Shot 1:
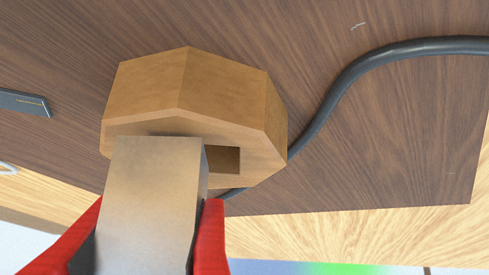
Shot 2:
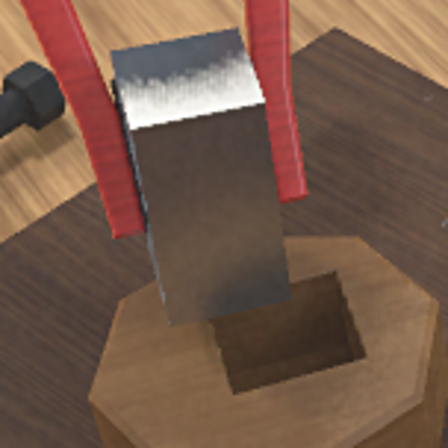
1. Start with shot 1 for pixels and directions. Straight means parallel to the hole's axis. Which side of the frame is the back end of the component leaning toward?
Right

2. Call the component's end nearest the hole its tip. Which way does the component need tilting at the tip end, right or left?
Right

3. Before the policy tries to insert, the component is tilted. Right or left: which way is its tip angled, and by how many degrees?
Left, 3 degrees

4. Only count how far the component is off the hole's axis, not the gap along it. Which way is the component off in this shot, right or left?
It's off to the left.

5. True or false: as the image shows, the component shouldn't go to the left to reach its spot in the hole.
True

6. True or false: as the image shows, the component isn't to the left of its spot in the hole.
False

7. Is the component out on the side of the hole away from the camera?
No

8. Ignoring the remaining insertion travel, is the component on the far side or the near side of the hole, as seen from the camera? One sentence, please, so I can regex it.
It is on the near side.
